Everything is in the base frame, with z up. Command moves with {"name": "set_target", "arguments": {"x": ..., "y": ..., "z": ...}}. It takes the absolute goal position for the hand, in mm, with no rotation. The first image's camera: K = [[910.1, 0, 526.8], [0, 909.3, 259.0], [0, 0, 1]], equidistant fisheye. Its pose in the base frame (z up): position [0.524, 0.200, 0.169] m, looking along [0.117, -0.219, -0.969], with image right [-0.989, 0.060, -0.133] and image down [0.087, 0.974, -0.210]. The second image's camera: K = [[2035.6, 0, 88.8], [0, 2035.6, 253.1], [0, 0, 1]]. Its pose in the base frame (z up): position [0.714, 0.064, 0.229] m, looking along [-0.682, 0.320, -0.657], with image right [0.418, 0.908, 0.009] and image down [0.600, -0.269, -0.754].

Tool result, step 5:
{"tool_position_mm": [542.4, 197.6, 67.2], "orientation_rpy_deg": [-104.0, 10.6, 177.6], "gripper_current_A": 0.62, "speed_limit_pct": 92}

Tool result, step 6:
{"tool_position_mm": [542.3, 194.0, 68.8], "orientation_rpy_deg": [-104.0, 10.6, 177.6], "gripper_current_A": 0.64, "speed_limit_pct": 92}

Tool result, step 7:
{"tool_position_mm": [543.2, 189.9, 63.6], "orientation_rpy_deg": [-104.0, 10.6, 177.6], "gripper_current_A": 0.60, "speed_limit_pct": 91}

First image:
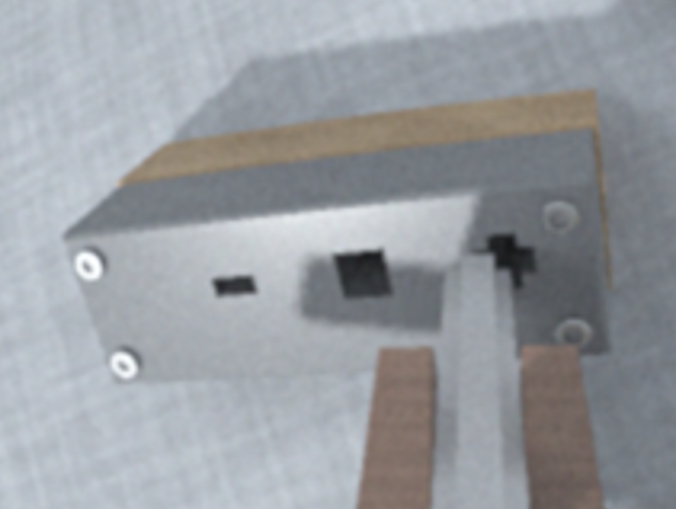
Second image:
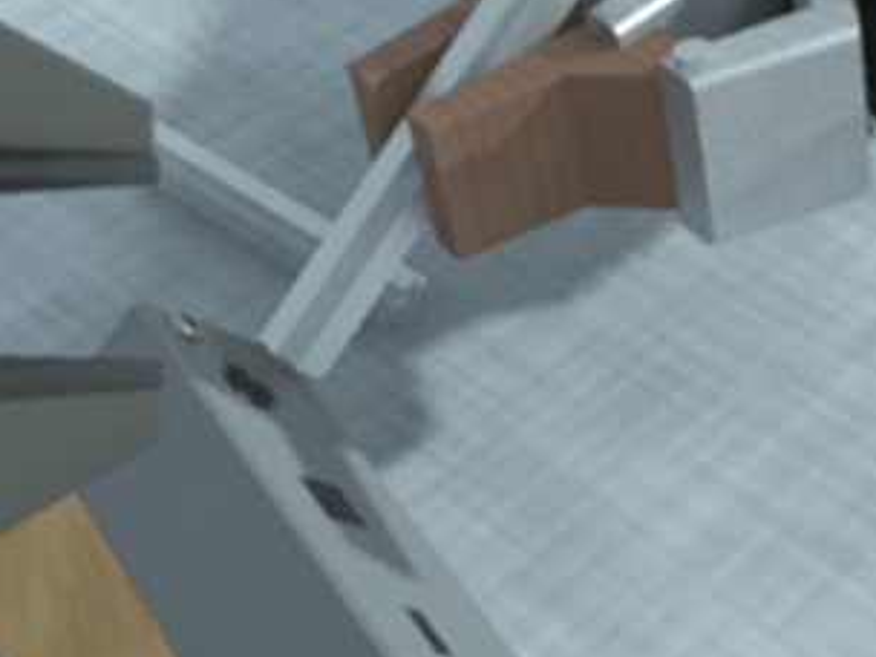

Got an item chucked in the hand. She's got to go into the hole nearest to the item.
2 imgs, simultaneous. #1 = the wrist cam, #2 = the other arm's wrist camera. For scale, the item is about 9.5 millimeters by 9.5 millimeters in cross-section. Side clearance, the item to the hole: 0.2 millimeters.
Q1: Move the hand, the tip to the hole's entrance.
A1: {"name": "set_target", "arguments": {"x": 539.9, "y": 185.7, "z": 57.1}}
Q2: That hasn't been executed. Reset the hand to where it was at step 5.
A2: {"name": "set_target", "arguments": {"x": 542.4, "y": 197.6, "z": 67.2}}
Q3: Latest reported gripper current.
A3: 0.60 A
